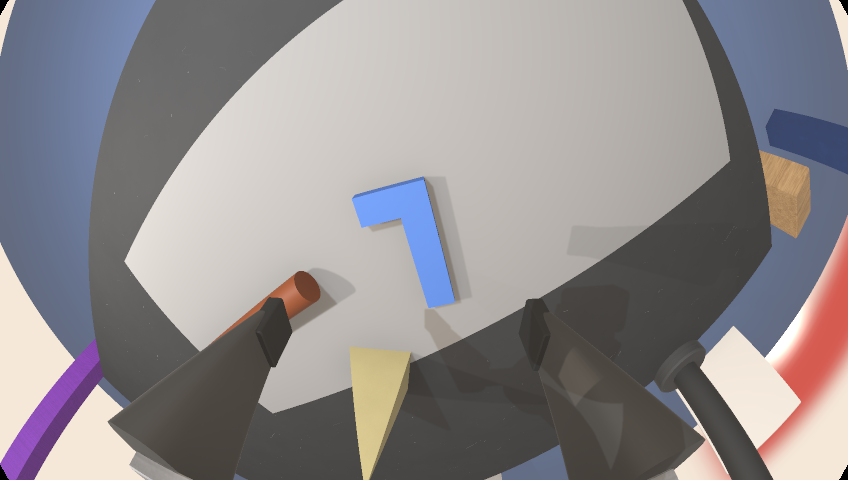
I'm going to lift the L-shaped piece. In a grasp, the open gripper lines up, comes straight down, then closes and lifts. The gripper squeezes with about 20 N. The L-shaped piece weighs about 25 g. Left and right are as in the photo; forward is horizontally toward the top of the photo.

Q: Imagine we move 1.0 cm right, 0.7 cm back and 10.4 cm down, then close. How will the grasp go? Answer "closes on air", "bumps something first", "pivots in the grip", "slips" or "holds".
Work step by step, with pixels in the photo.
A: Open fingertips: [358, 233] and [490, 233]
Their height above the table: 0.3 cm
Way in: clear.
The fingers overlap it by 0.7 cm from their tips.
Width at the pads: 2.2 cm
Once gripped, the pads press on it head-on.
Weight: about 25 g
Center of mass: [415, 238], 0.4 cm horizontally from the middle of where it's gripped
The pads can hold that.
Answer: holds

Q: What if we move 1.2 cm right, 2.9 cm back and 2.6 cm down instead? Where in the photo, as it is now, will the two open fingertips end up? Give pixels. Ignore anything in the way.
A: [339, 329] and [519, 327]

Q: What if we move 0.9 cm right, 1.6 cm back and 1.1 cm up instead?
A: [309, 363] and [541, 361]
